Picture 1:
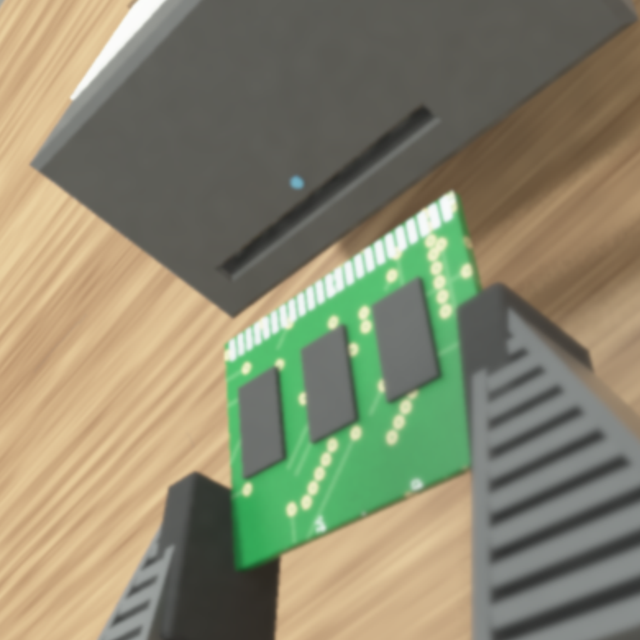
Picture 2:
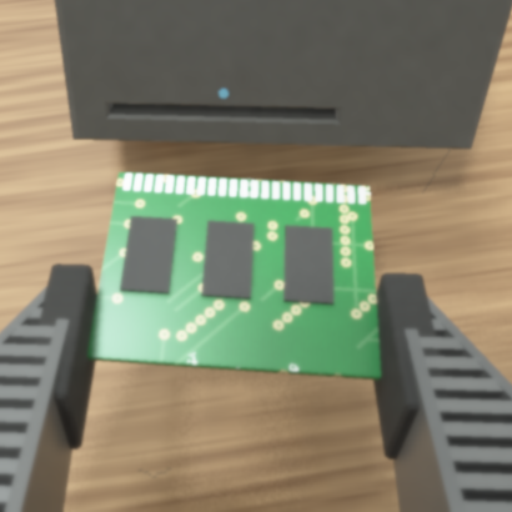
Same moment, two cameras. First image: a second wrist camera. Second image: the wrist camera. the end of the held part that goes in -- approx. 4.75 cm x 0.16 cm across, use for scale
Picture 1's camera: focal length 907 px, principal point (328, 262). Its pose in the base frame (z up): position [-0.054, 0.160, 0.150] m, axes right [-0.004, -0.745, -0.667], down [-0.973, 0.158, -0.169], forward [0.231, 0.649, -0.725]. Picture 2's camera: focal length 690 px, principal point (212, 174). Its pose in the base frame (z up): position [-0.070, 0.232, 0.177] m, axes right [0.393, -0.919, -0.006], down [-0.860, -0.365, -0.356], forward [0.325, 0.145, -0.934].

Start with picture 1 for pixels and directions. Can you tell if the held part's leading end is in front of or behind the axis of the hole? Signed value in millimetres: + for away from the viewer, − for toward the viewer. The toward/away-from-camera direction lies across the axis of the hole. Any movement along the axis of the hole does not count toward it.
-2
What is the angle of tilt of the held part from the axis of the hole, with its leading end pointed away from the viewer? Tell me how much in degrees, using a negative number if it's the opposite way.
-14
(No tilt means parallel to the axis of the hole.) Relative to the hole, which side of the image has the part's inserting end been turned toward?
Left
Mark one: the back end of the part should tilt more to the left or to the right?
left
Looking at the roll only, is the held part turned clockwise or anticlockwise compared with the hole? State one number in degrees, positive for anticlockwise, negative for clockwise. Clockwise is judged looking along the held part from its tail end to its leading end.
0
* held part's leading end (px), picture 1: (330, 275)
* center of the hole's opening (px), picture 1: (318, 200)
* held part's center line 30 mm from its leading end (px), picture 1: (356, 470)
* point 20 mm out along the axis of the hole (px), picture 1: (301, 278)
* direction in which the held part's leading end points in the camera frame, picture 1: [-0.11, -0.82, 0.57]
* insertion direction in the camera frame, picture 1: [0.12, -0.63, 0.77]
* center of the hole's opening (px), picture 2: (223, 112)
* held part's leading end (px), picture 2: (243, 180)
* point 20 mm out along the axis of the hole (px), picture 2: (221, 169)
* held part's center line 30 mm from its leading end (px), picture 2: (234, 332)
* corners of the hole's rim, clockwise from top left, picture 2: (108, 104), (339, 109), (337, 121), (109, 115)
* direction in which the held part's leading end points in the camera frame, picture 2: [0.07, -0.84, 0.54]
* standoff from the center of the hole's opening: 21 mm
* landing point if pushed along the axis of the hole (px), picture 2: (242, 121)
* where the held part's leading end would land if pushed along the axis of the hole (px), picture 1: (345, 194)
